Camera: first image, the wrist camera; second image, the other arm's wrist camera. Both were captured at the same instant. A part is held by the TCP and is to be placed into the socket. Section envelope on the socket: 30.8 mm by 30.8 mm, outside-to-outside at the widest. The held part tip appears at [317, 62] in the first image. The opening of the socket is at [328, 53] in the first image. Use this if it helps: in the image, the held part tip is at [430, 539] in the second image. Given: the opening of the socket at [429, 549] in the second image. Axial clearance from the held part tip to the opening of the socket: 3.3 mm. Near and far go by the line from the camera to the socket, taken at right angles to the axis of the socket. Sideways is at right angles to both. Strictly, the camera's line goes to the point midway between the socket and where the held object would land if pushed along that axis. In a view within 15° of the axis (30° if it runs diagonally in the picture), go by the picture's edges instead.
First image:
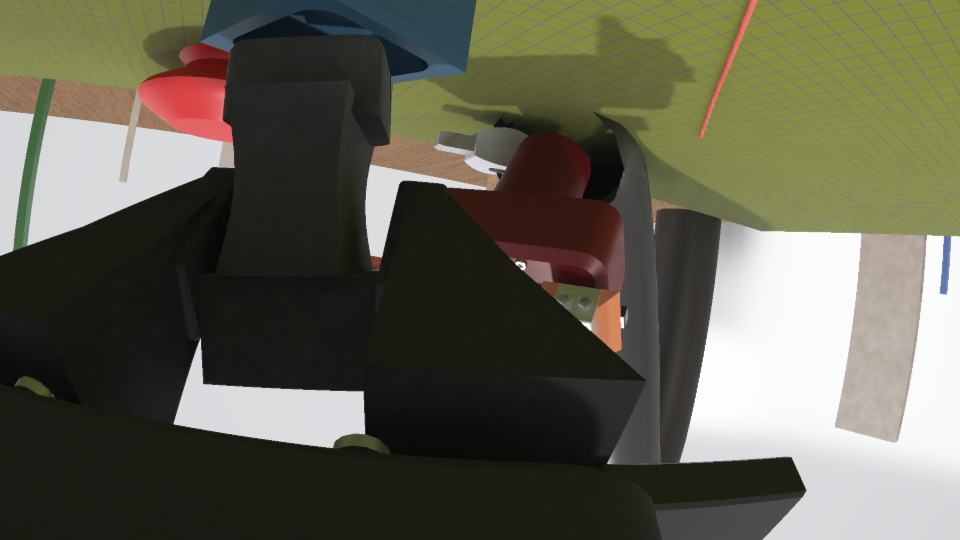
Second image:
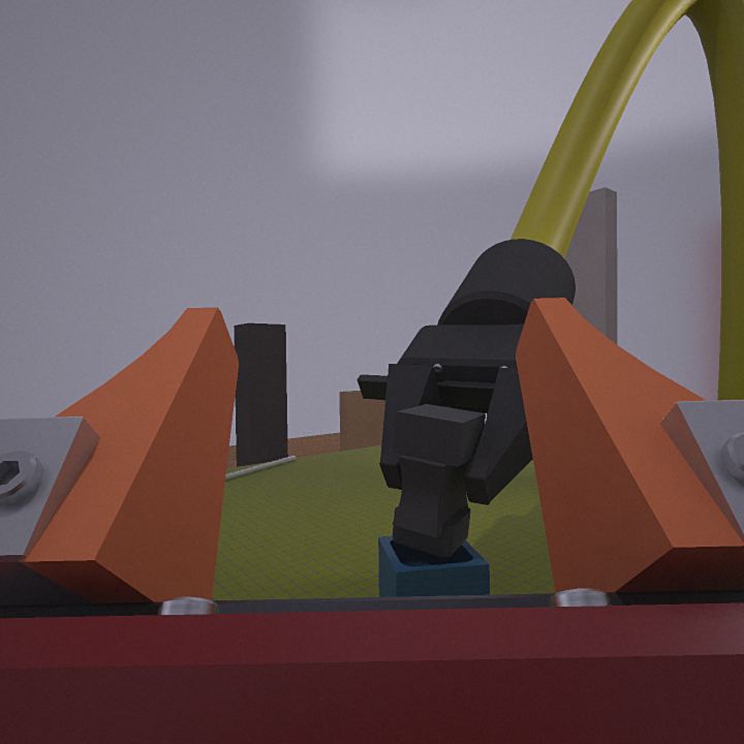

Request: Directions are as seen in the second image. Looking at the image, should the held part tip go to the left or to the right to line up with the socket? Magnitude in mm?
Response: 0 mm

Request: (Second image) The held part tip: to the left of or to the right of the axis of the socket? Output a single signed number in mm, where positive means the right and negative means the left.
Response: 0

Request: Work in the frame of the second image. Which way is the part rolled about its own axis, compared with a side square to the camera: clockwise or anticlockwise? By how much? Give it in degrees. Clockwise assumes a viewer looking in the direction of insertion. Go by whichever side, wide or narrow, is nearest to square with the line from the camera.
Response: Clockwise, 20°

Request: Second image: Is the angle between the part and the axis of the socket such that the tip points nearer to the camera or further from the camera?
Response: Further

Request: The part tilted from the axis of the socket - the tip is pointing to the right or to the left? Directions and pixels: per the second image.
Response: Left

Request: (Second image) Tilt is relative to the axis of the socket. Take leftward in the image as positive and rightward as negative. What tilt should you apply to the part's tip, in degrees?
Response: -6°

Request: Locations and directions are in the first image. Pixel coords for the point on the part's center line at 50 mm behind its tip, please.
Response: [308, 334]

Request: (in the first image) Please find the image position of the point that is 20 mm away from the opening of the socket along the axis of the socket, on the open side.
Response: [309, 152]

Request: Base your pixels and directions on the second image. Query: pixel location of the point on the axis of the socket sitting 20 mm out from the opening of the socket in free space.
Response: [429, 503]

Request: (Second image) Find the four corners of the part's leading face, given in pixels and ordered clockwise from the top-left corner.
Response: [390, 540], [415, 522], [468, 537], [447, 559]

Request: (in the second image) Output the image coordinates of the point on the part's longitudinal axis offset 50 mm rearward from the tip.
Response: [441, 426]

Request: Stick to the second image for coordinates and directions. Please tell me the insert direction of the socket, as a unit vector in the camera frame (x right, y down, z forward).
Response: [0.01, 1.00, 0.02]

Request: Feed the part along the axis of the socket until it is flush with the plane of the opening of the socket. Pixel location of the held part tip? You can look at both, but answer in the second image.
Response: [430, 546]

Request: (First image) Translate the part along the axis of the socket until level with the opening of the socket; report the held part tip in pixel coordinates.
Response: [320, 46]
